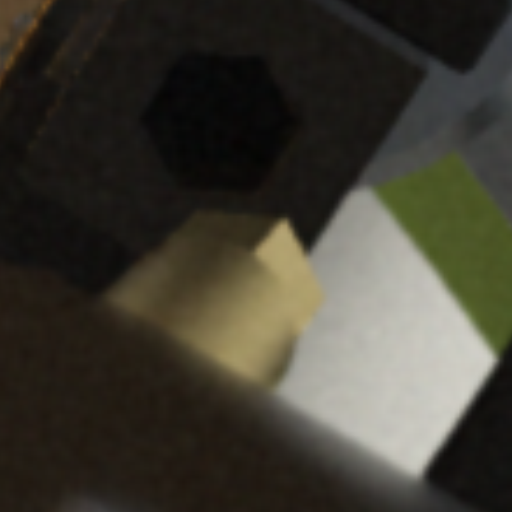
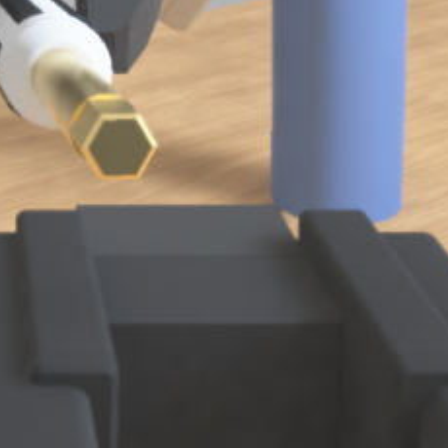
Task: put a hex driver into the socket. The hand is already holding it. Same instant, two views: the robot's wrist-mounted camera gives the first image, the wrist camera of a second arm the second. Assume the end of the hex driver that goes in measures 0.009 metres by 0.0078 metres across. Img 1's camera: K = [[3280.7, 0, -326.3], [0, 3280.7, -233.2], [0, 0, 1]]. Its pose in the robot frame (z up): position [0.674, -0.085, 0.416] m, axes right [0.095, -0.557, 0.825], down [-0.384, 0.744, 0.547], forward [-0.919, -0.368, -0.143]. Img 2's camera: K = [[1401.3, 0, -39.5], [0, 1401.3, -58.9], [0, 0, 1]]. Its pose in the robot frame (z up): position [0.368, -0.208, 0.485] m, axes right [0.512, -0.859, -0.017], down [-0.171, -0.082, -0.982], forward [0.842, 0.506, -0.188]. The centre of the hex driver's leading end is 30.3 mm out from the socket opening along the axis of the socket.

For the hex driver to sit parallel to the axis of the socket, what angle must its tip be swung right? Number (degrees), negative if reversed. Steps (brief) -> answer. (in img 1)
Tip at (240, 286)
10 mm back along its center line: (204, 327)
If it were straight, that would be at (234, 330)
The difference has a component of 29.7 px left
At about 20.75 px/mm, that's 29.7 / 20.75 = 1.4 mm
Its back end leans asin(1.4 / 10) = 8° that way, so its tip points right
So: -8

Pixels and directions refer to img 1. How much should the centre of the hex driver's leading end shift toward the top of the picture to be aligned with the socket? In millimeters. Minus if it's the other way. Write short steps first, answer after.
Tip at (240, 286), socket at (218, 124)
Gap along the axis ≈ 30.3 mm
Pushed straight in, it lands at (255, 182)
Its miss has a component of 56.5 px toward the bottom of the picture
Scale that way ≈ 16.3 px/mm
Offset = 56.5 / 16.3 = 3.5 mm
So: 3.5

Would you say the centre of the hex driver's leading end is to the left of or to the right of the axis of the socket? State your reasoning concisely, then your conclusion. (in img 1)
Tip at (240, 286), socket at (218, 124)
Gap along the axis ≈ 30.3 mm
Pushed straight in, it lands at (255, 182)
Its miss has a component of 37.1 px right
Scale that way ≈ 16.67 px/mm
Offset = 37.1 / 16.67 = 2.2 mm
So: right
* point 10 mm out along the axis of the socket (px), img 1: (212, 152)
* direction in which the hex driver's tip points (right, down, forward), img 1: [0.34, -0.05, 0.94]
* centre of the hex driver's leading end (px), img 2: (120, 147)
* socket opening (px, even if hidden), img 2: (173, 291)
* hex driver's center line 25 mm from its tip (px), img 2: (85, 107)
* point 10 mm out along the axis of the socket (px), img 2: (159, 248)
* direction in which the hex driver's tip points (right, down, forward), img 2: [0.07, 0.07, -0.99]
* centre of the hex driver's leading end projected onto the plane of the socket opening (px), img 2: (155, 254)

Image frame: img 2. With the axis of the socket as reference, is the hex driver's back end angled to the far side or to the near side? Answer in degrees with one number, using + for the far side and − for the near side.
5

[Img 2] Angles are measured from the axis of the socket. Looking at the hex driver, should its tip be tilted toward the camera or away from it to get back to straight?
away
